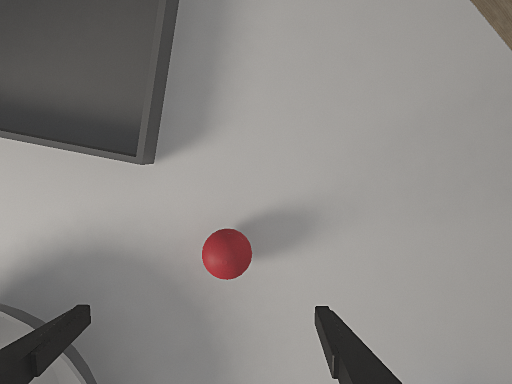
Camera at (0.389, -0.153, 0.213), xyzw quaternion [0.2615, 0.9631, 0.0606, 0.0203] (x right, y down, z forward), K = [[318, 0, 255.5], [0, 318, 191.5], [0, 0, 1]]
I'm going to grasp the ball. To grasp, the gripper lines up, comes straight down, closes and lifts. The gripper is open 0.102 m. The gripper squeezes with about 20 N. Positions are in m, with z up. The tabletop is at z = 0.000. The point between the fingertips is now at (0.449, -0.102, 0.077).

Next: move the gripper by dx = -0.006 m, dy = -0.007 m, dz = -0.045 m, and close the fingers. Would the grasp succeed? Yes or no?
No
